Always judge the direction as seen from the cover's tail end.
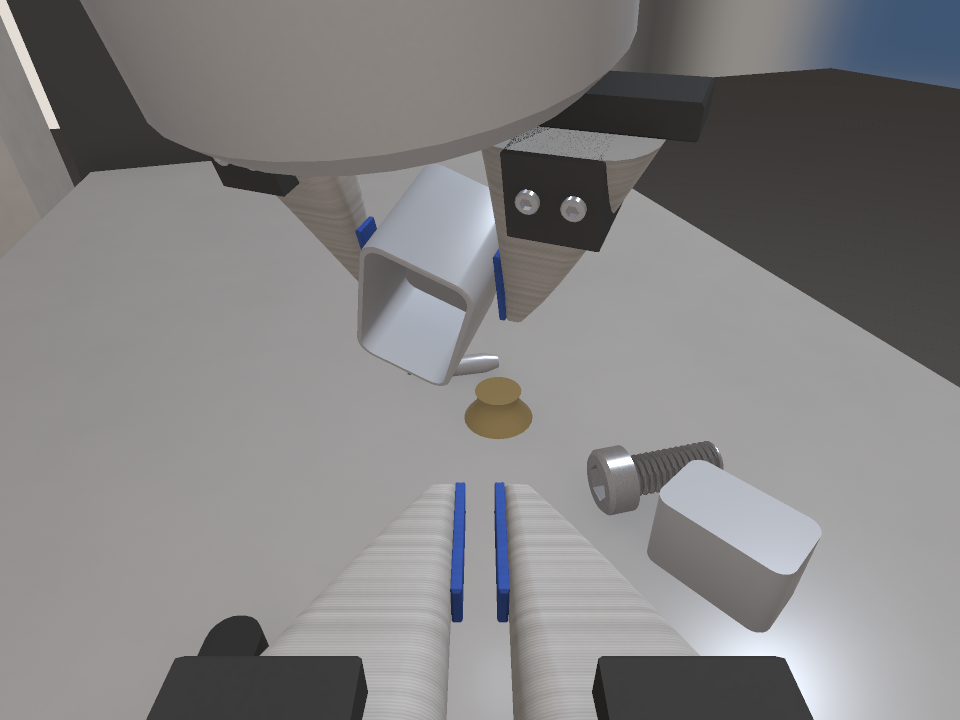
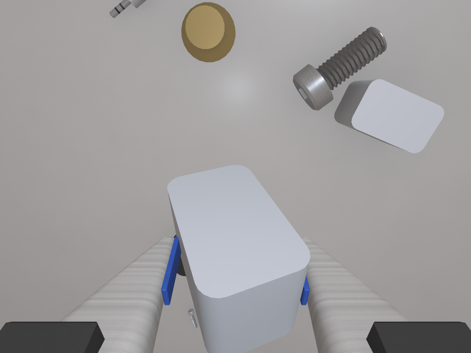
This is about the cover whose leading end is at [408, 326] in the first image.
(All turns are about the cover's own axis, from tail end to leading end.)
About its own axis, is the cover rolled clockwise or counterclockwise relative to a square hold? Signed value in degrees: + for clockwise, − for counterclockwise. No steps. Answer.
-21

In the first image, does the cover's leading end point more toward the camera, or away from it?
Toward

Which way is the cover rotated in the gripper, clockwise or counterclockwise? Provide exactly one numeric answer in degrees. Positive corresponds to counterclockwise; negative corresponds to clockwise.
21
